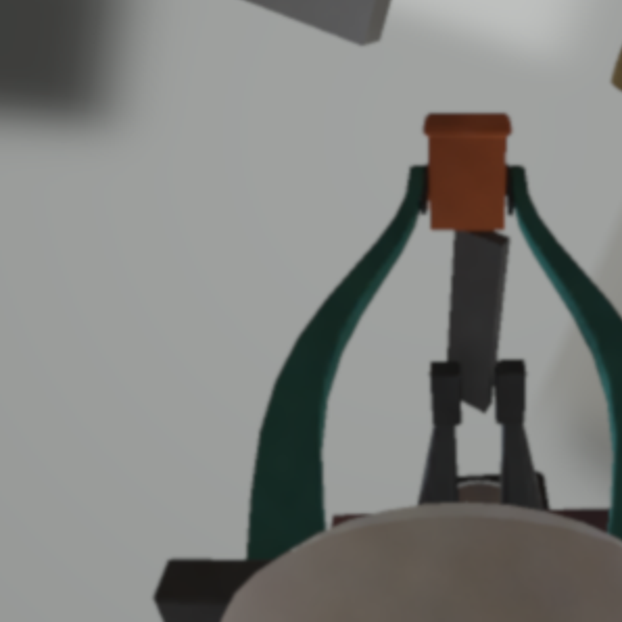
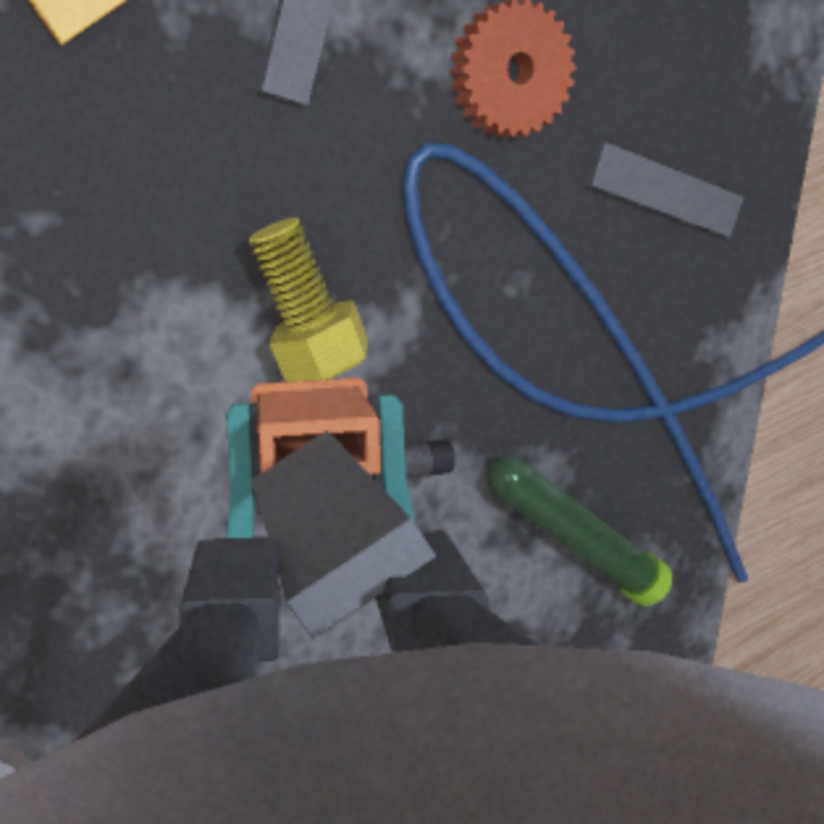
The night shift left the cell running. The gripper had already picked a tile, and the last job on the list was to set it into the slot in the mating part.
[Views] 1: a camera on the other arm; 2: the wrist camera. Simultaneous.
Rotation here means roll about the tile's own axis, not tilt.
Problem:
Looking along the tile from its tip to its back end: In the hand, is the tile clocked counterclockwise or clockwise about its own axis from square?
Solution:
Clockwise
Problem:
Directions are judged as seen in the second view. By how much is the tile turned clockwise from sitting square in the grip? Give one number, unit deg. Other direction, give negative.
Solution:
-31
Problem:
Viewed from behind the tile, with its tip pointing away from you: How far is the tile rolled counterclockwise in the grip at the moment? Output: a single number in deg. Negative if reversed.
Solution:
31
